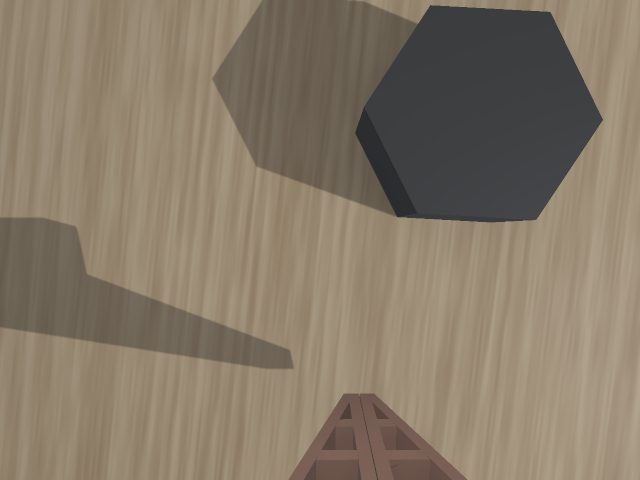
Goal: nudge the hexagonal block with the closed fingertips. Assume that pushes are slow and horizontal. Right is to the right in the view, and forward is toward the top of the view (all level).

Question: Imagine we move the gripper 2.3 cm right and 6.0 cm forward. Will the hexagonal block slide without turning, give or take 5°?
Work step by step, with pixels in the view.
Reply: The push goes from (358, 402) to (445, 179).
In the view, it goes mostly up.
The center of mass is at (464, 127).
The push's line passes through the center of mass.
Pushing up, through the center of mass, slides it with almost no turn.
Answer: Yes

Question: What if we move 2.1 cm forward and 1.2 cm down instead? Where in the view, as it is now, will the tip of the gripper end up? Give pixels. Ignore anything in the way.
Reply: (355, 317)
